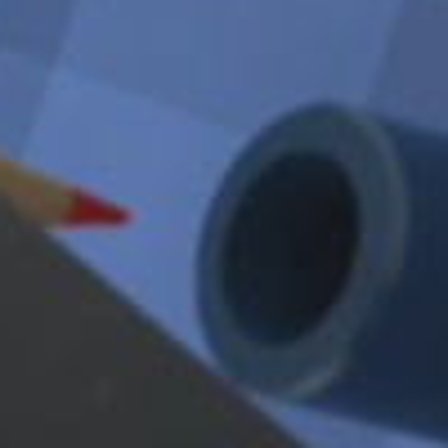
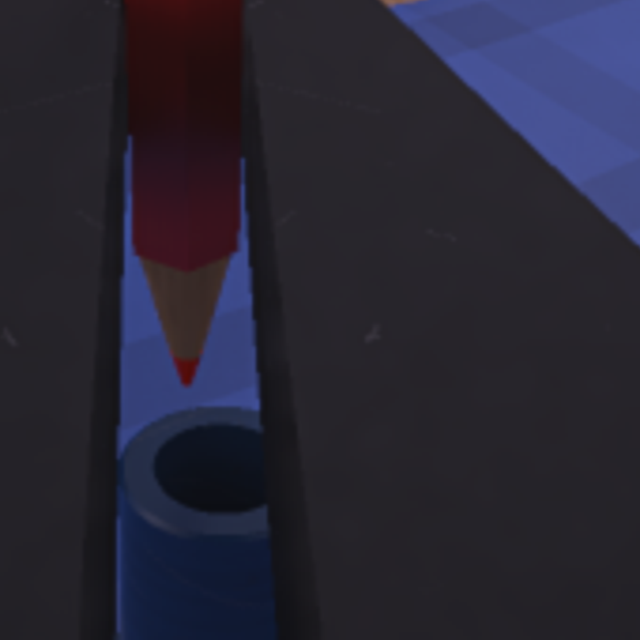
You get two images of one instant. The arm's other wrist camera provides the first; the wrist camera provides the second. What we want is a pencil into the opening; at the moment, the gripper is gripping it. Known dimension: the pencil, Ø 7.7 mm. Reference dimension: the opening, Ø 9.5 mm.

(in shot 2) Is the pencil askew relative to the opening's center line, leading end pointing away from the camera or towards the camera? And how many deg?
Away, 4°
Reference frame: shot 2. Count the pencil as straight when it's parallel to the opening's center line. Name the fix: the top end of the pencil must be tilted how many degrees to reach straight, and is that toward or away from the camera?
4 degrees away from the camera
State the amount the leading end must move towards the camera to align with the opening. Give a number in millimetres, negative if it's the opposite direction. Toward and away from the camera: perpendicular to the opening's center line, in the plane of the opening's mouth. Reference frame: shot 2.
+2
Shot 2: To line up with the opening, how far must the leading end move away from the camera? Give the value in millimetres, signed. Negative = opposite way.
-2
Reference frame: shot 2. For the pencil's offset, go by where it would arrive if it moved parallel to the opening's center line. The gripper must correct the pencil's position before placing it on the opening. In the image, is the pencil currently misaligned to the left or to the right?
To the left
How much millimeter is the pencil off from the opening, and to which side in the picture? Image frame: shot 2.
3 mm to the left
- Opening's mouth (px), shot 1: (287, 247)
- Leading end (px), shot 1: (124, 217)
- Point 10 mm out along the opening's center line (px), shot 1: (92, 195)
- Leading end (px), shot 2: (186, 383)
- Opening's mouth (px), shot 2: (222, 467)
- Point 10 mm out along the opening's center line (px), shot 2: (226, 365)
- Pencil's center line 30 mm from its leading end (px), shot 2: (182, 27)
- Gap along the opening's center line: 6 mm
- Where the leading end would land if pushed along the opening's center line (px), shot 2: (185, 443)
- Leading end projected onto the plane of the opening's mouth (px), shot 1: (238, 247)
